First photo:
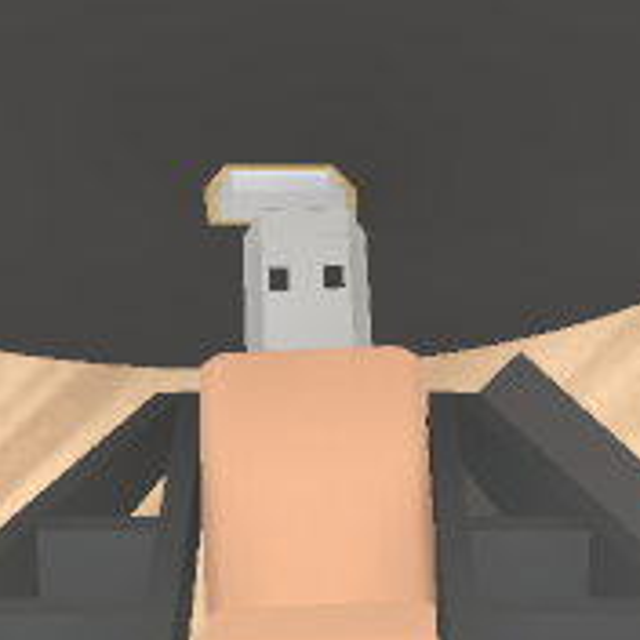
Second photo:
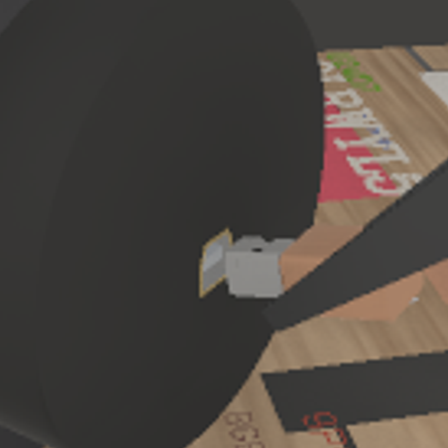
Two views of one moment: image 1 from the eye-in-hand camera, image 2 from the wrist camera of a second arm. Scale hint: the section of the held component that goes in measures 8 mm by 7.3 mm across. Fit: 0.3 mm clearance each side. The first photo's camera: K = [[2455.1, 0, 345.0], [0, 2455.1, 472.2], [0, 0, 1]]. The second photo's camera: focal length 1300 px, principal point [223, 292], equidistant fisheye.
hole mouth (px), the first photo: [280, 195]
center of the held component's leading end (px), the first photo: [304, 239]
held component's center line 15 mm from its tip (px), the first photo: [313, 432]
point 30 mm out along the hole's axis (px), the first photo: [276, 636]
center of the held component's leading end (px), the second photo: [237, 263]
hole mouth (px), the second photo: [216, 260]
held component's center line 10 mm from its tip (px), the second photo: [290, 267]
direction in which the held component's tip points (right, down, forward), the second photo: [-0.85, -0.07, 0.53]
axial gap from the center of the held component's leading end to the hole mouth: 3.0 mm
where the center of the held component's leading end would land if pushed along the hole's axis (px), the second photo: [221, 258]
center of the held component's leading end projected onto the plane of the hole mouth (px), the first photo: [304, 197]
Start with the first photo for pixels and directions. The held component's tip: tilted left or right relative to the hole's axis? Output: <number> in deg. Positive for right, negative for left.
-2
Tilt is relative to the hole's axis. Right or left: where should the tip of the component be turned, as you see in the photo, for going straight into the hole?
right
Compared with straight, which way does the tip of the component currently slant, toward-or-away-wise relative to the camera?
Away from the camera
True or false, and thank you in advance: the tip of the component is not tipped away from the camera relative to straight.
False
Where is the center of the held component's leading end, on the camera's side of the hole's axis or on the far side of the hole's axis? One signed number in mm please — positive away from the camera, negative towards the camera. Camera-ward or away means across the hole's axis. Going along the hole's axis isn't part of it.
0.3
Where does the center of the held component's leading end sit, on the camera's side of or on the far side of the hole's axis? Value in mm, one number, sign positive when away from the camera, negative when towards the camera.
0.3
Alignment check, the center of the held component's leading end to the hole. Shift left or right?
left
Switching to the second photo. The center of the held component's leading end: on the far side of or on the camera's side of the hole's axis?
far side
